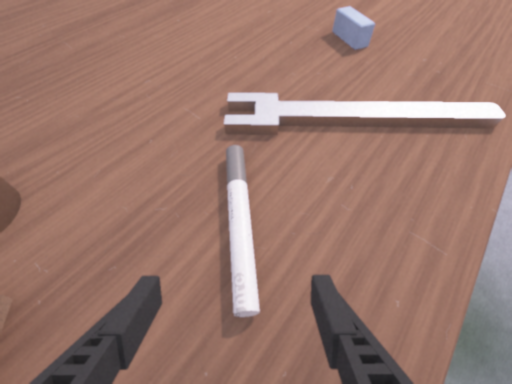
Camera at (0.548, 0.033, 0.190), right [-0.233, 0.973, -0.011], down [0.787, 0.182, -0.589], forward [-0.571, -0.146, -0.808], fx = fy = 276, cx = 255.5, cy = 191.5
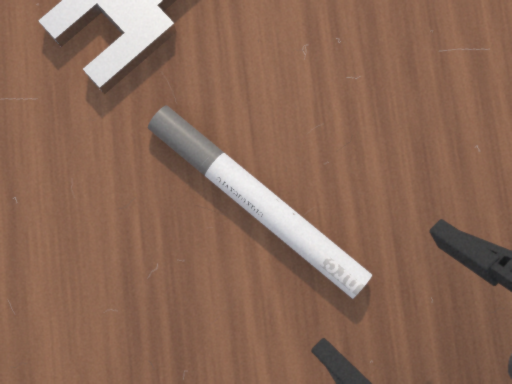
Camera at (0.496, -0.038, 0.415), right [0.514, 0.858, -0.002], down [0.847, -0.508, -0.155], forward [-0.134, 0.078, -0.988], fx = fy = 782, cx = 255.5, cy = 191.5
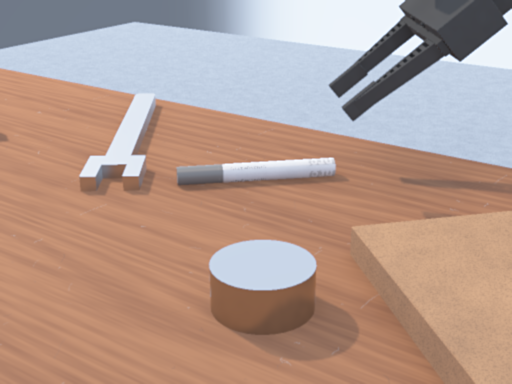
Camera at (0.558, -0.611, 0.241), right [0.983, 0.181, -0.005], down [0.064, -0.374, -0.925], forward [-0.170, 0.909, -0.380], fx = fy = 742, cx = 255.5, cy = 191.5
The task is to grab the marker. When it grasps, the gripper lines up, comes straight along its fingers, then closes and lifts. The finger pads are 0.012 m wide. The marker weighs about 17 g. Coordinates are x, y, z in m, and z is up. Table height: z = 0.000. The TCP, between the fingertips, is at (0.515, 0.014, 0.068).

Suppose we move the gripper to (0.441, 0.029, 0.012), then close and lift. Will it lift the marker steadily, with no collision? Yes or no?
No
